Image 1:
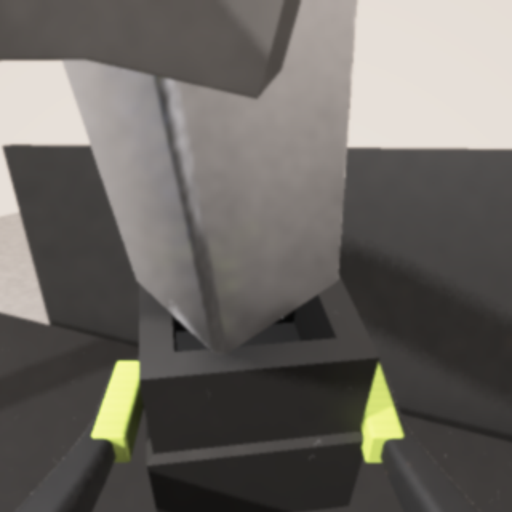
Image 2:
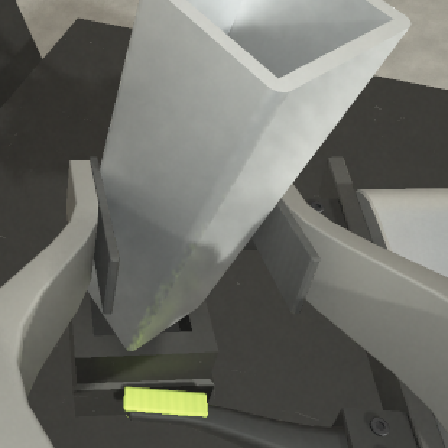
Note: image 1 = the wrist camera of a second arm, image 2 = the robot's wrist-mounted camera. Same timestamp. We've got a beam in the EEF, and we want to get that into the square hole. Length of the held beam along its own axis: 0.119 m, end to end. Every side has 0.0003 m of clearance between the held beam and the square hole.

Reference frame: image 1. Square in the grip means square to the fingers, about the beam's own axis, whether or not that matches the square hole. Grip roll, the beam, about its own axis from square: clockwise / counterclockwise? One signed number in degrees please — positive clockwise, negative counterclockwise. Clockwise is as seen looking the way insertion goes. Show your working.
Across its tip, its midline runs from (172, 314) to (291, 243)
Square in the fingers, that would run from (159, 289) to (308, 264)
So it's rolled about 30° counterclockwise
Answer: -30

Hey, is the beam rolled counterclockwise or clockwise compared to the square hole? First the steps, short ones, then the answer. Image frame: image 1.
Across its tip, its midline runs from (172, 314) to (291, 243)
Matched to the square hole, that would run from (159, 289) to (308, 264)
So it's rolled about 30° counterclockwise
Answer: counterclockwise

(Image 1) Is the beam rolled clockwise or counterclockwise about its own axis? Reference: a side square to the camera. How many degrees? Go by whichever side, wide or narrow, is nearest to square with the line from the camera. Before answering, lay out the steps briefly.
Across its tip, its midline runs from (172, 314) to (291, 243)
Square to the camera, that would run from (159, 287) to (309, 266)
So it's rolled about 32° counterclockwise
Answer: counterclockwise, 32 degrees

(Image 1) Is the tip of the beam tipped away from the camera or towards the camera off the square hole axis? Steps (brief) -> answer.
If it were straight, the beam would be seen about 57° from end-on
It's seen about 50° from end-on
Its rear end leans 57 - 50 = 7° towards the camera, so its tip points away from the camera
Answer: away

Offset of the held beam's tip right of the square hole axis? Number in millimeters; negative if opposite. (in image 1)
-2.2

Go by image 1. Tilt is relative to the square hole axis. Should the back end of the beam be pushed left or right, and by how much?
Right, 6°

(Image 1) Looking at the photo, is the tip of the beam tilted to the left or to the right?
To the right.

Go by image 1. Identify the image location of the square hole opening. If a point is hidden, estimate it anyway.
(245, 297)

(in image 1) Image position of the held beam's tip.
(234, 276)

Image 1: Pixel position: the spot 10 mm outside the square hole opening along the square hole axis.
(245, 254)

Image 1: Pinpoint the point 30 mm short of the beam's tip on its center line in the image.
(213, 123)

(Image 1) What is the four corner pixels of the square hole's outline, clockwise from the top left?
(167, 262), (301, 254), (336, 338), (174, 352)

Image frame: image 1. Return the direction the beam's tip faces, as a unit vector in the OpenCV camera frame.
[0.08, 0.60, 0.79]

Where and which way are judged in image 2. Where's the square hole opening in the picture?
(135, 287)

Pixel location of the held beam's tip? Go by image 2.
(137, 285)

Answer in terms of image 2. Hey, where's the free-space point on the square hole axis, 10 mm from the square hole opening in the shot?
(136, 272)

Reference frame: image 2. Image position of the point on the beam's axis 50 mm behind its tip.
(172, 210)

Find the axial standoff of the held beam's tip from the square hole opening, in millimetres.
5.2 mm

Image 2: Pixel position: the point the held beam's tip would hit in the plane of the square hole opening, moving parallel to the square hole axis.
(136, 293)

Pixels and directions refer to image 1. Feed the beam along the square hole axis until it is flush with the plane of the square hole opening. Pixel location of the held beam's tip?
(234, 298)
